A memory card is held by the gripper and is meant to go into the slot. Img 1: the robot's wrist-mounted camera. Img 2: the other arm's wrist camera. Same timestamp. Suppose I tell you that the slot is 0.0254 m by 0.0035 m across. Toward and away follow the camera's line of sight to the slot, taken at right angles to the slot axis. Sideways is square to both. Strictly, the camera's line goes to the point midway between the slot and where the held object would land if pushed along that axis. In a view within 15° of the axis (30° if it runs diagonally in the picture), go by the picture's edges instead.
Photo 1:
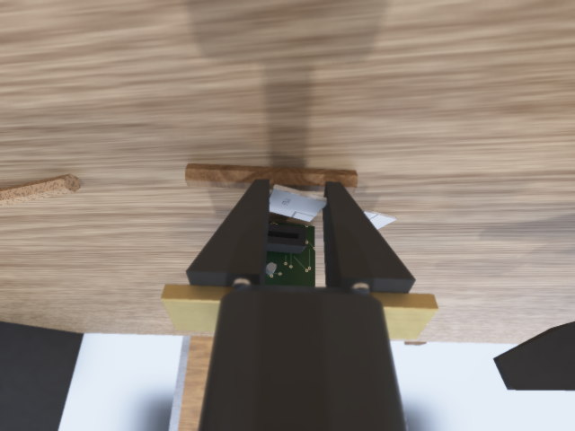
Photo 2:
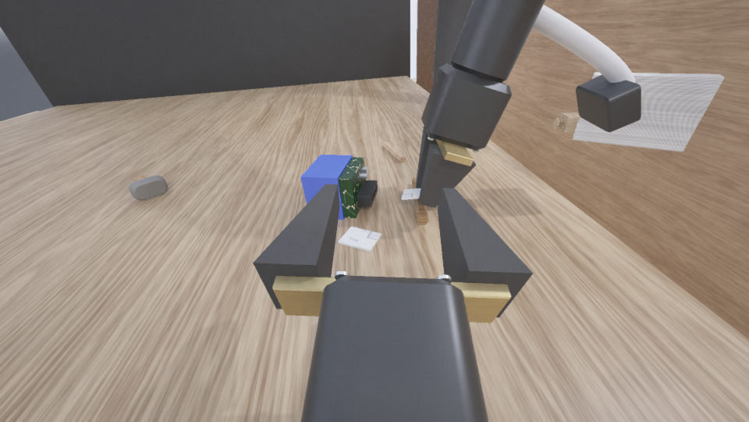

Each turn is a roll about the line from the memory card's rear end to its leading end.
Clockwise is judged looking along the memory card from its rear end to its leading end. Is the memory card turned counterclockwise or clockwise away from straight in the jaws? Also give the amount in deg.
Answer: Clockwise, 10°
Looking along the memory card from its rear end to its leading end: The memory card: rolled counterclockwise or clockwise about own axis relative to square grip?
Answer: Clockwise
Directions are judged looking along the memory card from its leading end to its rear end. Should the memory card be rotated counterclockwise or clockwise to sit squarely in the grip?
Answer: Clockwise
